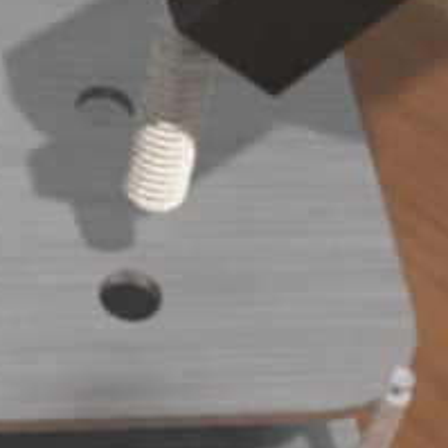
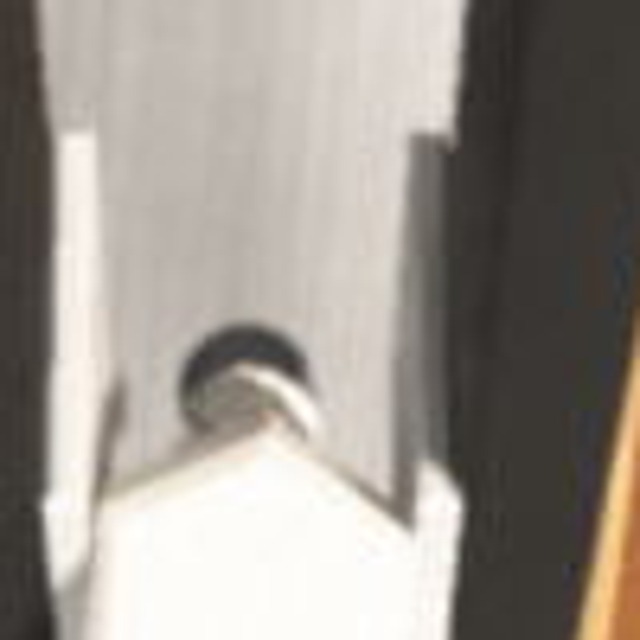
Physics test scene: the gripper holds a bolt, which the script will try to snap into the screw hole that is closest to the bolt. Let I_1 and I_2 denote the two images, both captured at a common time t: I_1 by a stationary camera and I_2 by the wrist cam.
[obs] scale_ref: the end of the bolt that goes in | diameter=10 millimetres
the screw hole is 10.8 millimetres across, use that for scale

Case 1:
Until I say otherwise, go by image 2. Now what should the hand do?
It's lined up and straight, so slide it straight in.

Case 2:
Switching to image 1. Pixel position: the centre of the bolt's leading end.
(155, 188)

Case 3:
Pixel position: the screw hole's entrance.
(130, 295)

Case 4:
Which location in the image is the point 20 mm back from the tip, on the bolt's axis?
(174, 101)

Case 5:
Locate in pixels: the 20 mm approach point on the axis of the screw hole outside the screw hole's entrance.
(147, 219)

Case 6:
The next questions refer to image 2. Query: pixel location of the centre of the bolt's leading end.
(245, 438)

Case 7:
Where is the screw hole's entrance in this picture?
(246, 394)

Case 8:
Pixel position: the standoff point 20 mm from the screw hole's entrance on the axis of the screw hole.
(246, 426)

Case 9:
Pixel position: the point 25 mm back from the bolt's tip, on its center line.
(246, 490)

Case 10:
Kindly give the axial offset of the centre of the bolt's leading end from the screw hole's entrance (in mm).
27

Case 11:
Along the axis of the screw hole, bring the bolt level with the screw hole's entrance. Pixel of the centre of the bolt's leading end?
(245, 392)

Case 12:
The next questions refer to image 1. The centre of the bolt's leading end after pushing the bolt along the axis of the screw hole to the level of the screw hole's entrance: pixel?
(131, 295)
